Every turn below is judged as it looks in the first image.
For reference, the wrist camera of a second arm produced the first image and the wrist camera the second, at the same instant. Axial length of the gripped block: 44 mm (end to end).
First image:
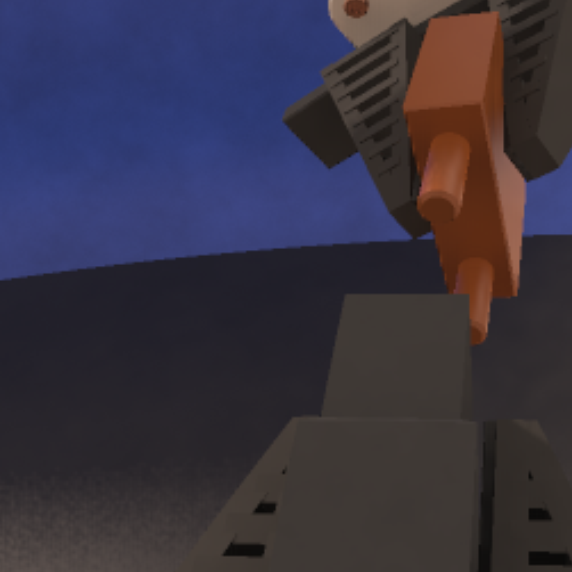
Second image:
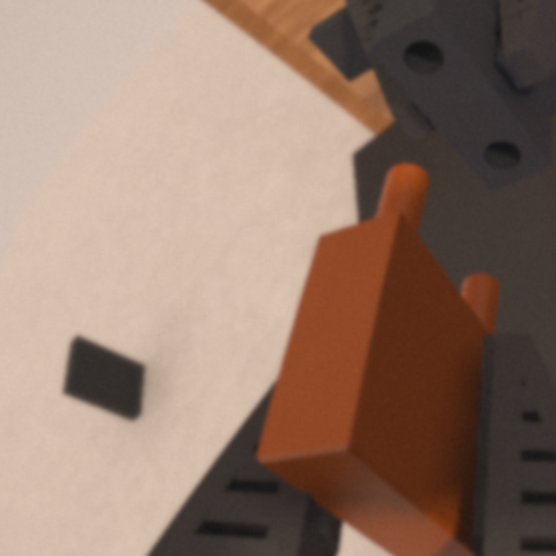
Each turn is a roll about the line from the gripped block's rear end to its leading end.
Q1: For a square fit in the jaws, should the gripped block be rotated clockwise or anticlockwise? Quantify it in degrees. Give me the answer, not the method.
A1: 25 deg anticlockwise
